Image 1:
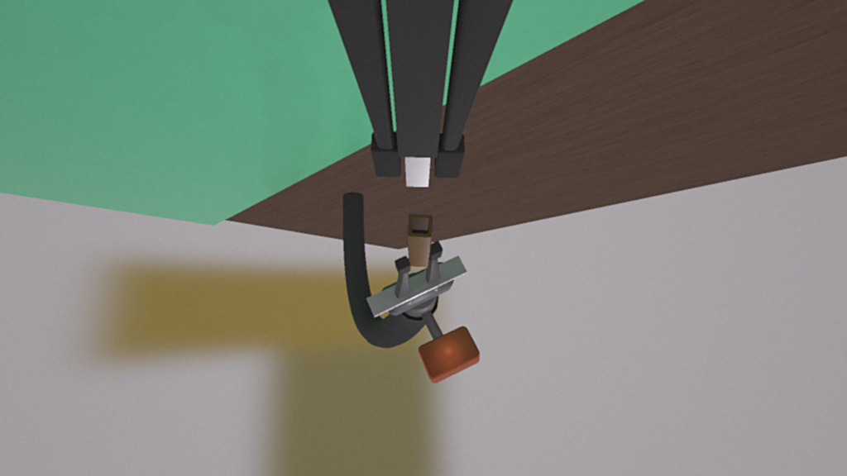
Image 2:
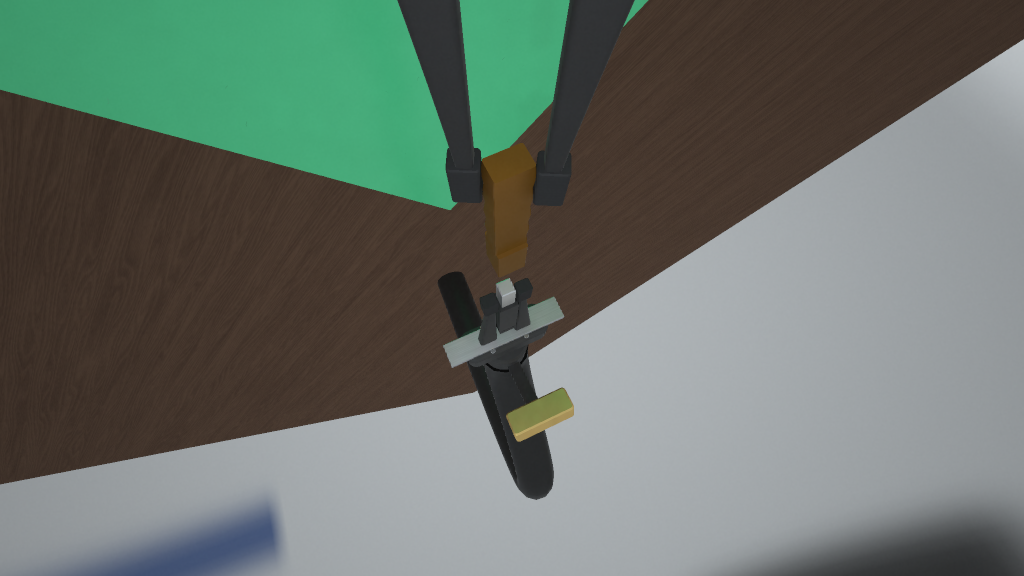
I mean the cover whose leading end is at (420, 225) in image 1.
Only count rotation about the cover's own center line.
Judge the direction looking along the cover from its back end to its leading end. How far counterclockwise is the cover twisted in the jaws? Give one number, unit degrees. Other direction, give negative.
28
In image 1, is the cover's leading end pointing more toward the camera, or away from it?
toward
